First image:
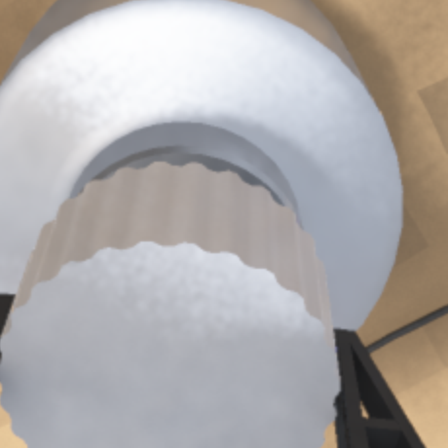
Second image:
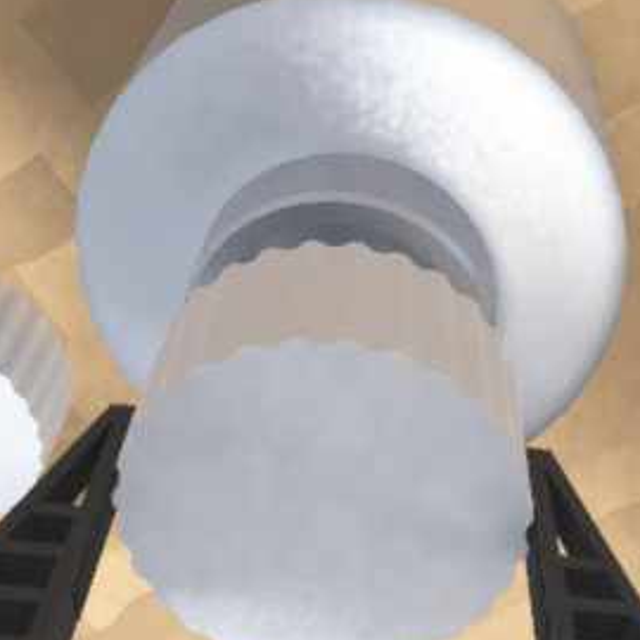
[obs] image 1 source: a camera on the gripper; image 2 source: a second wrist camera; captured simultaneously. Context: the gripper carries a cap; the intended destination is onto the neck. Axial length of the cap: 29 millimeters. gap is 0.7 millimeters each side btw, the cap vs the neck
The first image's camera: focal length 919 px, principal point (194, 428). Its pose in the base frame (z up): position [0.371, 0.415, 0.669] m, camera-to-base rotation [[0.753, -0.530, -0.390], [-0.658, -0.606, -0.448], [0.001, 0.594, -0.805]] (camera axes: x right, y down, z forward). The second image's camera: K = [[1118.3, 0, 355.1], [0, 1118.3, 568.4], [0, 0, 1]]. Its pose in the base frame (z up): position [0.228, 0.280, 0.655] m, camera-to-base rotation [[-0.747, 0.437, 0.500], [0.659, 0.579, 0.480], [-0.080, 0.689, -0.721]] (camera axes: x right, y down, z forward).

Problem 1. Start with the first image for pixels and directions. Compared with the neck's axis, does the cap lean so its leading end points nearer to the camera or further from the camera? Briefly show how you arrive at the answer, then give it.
If it were straight, the cap would be seen about 29° from end-on
It's seen about 33° from end-on
Its back end leans 33 - 29 = 4° further from the camera, so its leading end points nearer to the camera
So: nearer
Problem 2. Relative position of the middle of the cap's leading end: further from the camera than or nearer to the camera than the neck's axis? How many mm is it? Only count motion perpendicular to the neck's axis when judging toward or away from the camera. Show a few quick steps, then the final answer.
The first image: leading end at (176, 304), neck at (181, 272)
The second image: leading end at (333, 415), neck at (337, 344)
Let g be the gap along the axis, d the offset away from the first image's camera, and s the offset to the right in the first image
s ≈ -1.0 mm
In the first image it looks 6.3 mm out along the axis: 0.45 g + 0.89 d = 6.3
In the second image it looks 11.2 mm out along the axis: 0.54 g - 0.83 d + 0.1 s = 11.2
Solving: g = 17.9 mm, d = -2.0 mm
So: 2.0 mm nearer
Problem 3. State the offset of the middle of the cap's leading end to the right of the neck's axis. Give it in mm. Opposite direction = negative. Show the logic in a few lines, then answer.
Leading end at (176, 304), neck at (181, 272)
Gap along the axis ≈ 17.9 mm
Pushed straight on, it lands at (177, 263)
Its miss has a component of 4.5 px to the left
Scale that way ≈ 4.67 px/mm
Offset = 4.5 / 4.67 = 1.0 mm
So: -1.0
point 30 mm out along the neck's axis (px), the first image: (180, 344)
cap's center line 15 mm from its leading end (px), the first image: (172, 348)
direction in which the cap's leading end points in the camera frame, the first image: [0.04, -0.64, 0.76]
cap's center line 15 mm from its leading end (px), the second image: (328, 468)
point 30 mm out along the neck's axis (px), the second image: (320, 451)
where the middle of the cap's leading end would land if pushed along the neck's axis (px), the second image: (343, 354)
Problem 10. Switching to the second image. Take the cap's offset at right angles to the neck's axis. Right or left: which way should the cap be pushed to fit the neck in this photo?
It should be pushed to the left.
